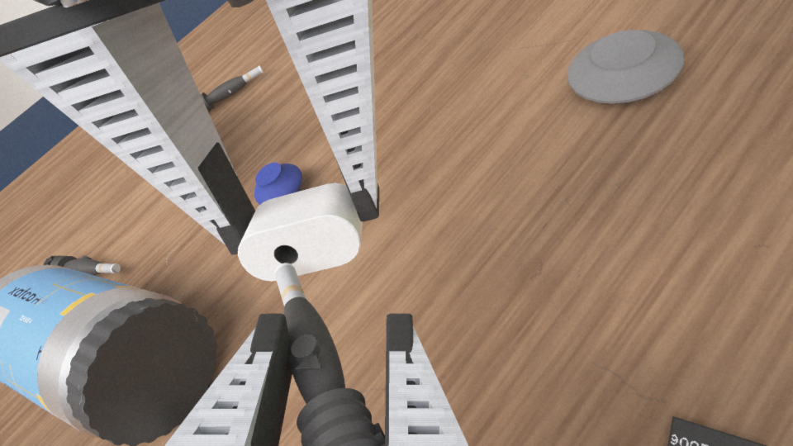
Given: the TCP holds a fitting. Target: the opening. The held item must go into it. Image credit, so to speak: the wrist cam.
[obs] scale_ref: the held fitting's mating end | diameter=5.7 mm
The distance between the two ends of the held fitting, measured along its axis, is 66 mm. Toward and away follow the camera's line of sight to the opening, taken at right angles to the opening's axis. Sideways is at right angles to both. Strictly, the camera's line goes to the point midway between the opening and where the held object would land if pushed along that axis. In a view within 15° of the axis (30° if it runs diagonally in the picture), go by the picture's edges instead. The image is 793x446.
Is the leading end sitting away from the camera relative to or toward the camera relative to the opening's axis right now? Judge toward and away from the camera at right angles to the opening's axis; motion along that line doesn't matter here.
Away
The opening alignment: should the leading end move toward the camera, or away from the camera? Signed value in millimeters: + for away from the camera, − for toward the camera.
-2
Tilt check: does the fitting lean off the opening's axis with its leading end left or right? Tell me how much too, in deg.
Left, 21 deg
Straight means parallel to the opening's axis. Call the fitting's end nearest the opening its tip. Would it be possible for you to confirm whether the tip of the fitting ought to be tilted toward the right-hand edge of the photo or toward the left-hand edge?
It ought to be tilted toward the right-hand edge.
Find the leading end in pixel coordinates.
(284, 271)
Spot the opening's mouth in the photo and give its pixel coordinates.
(286, 255)
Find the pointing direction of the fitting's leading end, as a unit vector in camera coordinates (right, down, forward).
[-0.38, -0.51, 0.77]
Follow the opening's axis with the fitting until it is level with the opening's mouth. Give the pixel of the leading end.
(287, 262)
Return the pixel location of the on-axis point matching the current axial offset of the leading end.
(283, 263)
